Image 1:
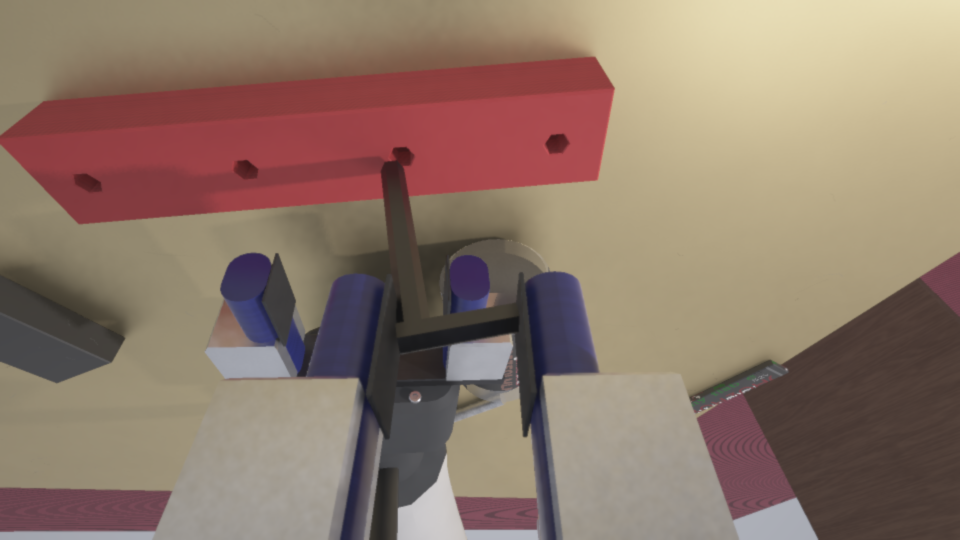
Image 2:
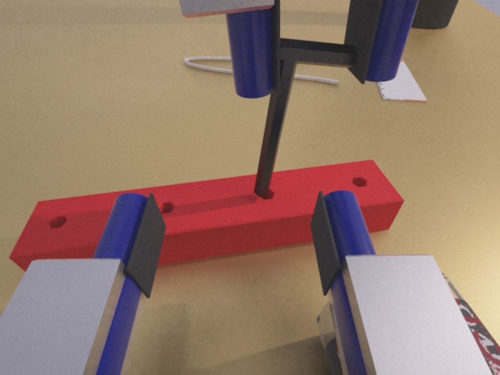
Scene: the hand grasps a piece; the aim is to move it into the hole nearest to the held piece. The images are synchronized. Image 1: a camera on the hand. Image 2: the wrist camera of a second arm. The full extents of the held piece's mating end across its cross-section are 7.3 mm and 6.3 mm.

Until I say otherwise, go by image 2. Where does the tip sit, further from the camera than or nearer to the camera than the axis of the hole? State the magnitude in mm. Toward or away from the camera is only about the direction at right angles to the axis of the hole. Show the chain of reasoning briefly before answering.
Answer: Image 2: tip at (261, 192), hole at (266, 193)
Image 1: tip at (392, 168), hole at (401, 157)
Let g be the gap along the axis, d the offset away from image 2's camera, and s the offset to the right in image 2
s ≈ -2.7 mm
In image 2 it looks 0.5 mm out along the axis: 0.7 g + 0.71 d + 0.01 s = 0.5
In image 1 it looks 3.8 mm out along the axis: 0.55 g - 0.83 d - 0.03 s = 3.8
Solving: g = 3.2 mm, d = -2.4 mm
Answer: 2.4 mm nearer

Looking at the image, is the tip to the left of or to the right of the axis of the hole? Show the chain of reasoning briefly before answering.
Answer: Tip at (261, 192), hole at (266, 193)
Gap along the axis ≈ 3.1 mm
Pushed straight in, it lands at (260, 197)
Its miss has a component of 5.5 px to the left
Scale that way ≈ 2.03 px/mm
Offset = 5.5 / 2.03 = 2.7 mm
Answer: left

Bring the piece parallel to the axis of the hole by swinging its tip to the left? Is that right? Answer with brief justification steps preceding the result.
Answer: Tip at (261, 192)
50 mm back along its center line: (280, 92)
If it were straight, that would be at (261, 93)
The difference has a component of 19.0 px to the right
At about 2.8 px/mm, that's 19.0 / 2.8 = 6.8 mm
Its rear end leans asin(6.8 / 50) = 8° that way, so its tip points to the left
Answer: no

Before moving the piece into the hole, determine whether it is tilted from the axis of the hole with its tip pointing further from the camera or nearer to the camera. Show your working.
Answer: If it were straight, the piece would be seen about 45° from end-on
It's seen about 47° from end-on
Its rear end leans 47 - 45 = 2° further from the camera, so its tip points nearer to the camera
Answer: nearer
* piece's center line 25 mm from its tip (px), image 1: (399, 219)
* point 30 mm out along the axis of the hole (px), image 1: (396, 220)
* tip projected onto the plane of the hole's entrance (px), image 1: (392, 163)
